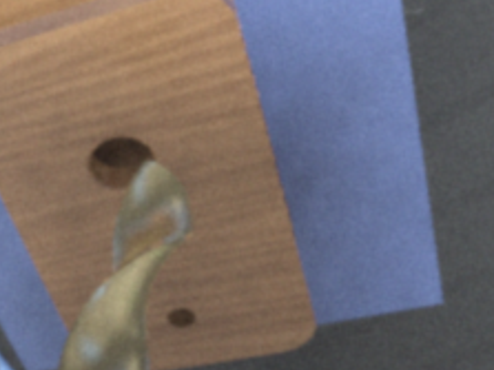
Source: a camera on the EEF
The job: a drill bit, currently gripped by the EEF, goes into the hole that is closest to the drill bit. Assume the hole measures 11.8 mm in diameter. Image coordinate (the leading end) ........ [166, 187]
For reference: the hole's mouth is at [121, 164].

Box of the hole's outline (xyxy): [89, 138, 154, 189]
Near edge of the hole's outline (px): [120, 138]
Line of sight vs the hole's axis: 37.7°
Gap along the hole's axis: 19 mm
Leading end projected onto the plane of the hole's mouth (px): [161, 118]
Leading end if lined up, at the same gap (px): [123, 235]
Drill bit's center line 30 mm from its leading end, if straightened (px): [179, 333]

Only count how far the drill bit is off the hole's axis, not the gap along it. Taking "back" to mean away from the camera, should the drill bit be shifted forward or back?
back

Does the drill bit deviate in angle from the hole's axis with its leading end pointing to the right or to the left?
Right

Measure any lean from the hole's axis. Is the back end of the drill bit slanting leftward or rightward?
It slants leftward.
